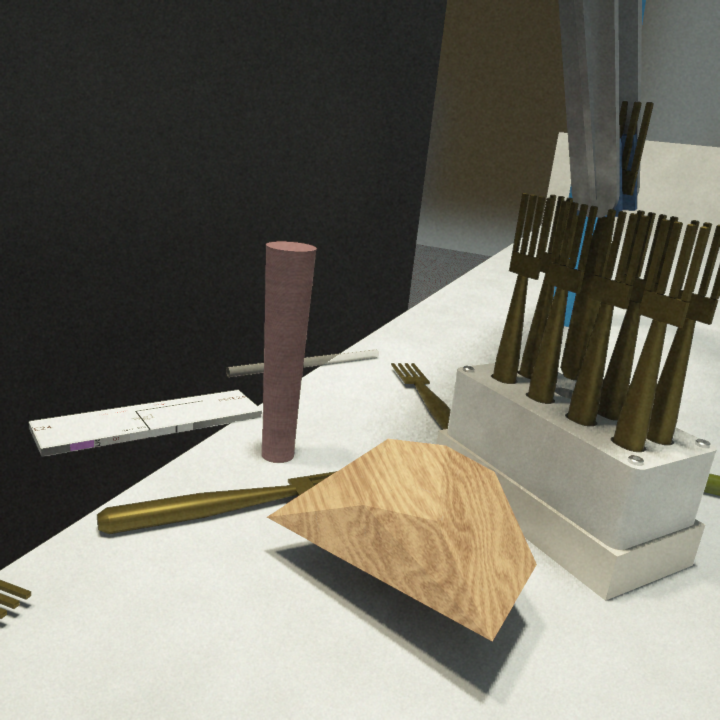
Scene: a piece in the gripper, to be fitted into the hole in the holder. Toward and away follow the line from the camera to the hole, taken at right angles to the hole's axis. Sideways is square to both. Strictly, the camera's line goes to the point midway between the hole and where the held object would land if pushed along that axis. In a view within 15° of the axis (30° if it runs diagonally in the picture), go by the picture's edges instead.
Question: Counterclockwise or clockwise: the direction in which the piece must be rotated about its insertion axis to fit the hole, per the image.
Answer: clockwise
